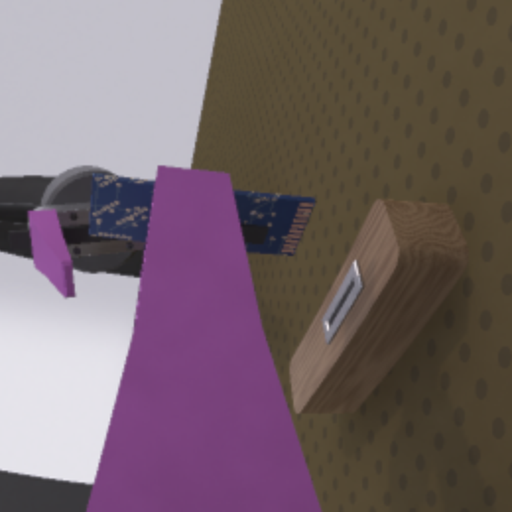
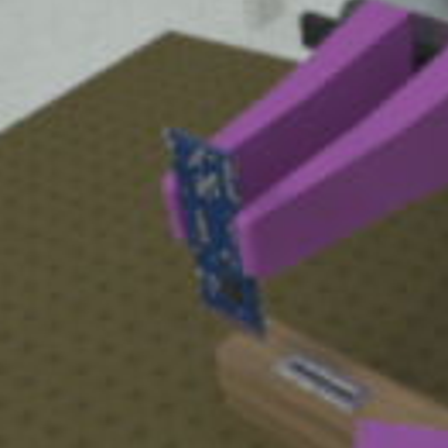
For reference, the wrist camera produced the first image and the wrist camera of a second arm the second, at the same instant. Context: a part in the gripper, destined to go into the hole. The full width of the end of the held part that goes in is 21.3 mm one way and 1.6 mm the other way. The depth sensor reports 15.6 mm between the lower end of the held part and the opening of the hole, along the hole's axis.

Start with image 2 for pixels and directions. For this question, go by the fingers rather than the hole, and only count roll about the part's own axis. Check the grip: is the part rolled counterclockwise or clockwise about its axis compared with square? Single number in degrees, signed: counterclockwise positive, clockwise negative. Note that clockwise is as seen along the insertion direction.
0

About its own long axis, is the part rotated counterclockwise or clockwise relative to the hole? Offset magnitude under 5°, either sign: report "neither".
neither

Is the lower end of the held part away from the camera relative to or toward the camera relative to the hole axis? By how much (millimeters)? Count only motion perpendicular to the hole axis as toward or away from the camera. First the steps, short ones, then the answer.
Image 2: leading end at (236, 326), hole at (322, 378)
Image 1: leading end at (304, 228), hole at (339, 304)
Let g be the gap along the axis, d the offset away from image 2's camera, and s the offset to the right in image 2
s ≈ -20.7 mm
In image 2 it looks 17.1 mm out along the axis: 0.73 g + 0.69 d + 0.04 s = 17.1
In image 1 it looks 10.5 mm out along the axis: 0.93 g - 0.37 d + 0.02 s = 10.5
Solving: g = 15.5 mm, d = 9.5 mm
Answer: Away, 9.5 mm
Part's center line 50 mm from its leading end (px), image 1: (115, 208)
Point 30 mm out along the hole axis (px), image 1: (237, 299)
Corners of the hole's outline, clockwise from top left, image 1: (352, 276), (353, 284), (327, 329), (326, 322)
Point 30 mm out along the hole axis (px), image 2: (310, 294)
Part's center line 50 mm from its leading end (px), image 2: (202, 164)
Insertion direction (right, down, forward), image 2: [0.04, 0.72, 0.69]
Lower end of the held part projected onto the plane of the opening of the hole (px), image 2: (245, 368)
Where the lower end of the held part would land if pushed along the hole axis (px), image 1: (357, 231)

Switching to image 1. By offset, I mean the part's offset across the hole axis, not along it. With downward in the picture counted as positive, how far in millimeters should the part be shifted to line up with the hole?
+20.7 mm

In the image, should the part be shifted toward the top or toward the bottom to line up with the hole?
Toward the bottom
